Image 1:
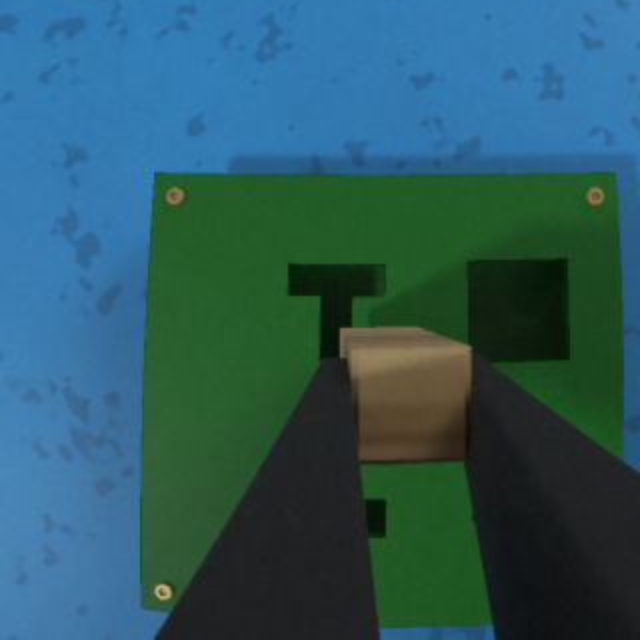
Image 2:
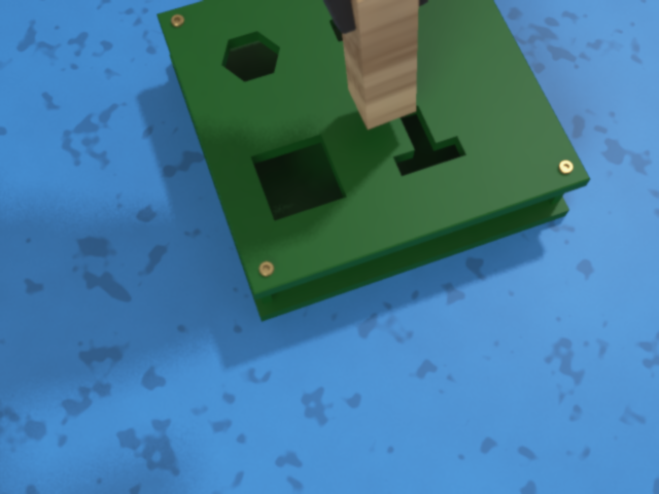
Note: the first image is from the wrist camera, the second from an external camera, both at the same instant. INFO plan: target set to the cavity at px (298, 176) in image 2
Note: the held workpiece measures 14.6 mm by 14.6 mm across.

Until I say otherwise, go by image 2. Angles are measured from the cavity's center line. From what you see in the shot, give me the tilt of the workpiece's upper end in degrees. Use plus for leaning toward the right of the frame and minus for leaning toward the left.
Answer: -5°

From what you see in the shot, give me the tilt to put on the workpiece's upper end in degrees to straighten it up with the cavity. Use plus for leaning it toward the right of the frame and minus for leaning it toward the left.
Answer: 5°

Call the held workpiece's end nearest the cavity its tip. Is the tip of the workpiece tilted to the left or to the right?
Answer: The tip is tilted to the right.

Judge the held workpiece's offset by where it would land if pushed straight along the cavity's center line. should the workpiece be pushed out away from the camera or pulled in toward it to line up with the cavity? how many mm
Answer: pulled in toward the camera, 20 mm

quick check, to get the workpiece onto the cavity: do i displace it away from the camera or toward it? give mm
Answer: toward the camera, 20 mm

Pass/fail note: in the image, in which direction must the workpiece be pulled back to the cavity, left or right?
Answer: Left
